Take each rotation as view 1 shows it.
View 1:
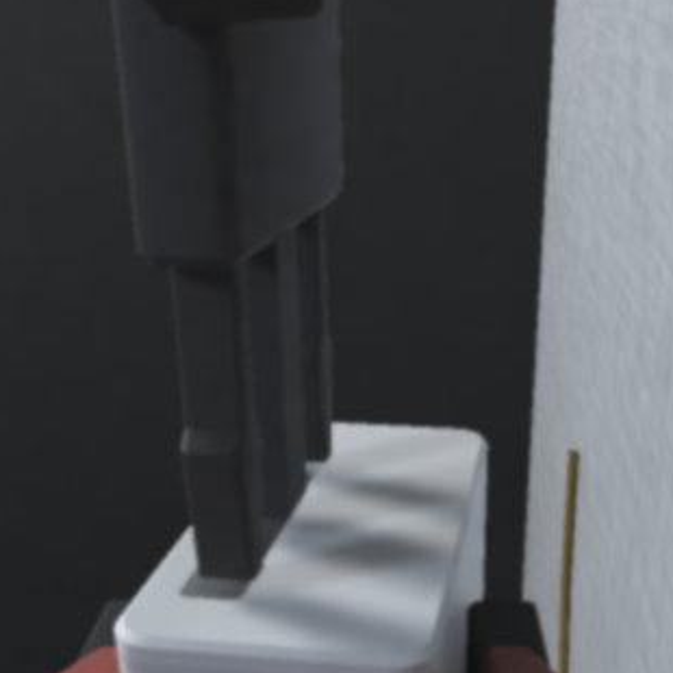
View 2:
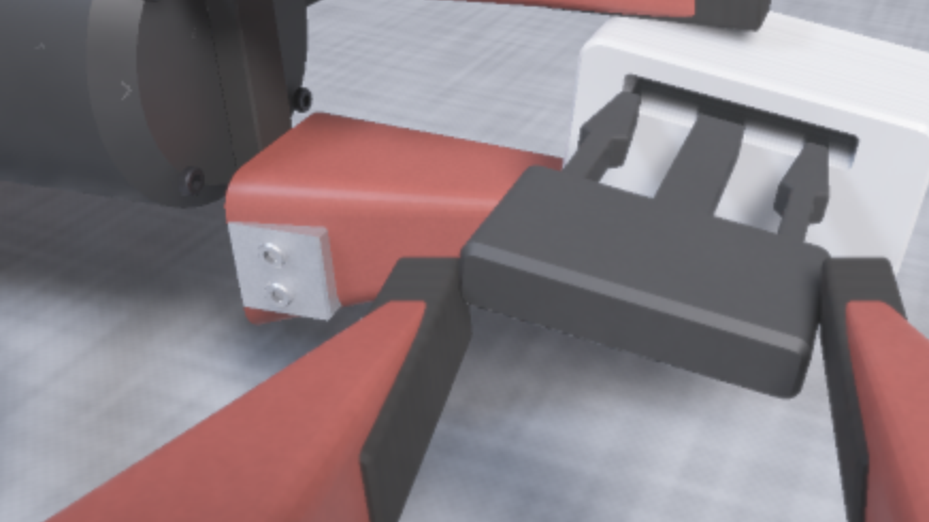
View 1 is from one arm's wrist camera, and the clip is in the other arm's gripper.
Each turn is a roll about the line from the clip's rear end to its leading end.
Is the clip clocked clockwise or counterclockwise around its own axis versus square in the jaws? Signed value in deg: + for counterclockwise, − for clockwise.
-12

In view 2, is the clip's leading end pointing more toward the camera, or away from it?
Away

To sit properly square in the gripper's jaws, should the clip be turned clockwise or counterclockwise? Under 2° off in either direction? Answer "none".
Counterclockwise
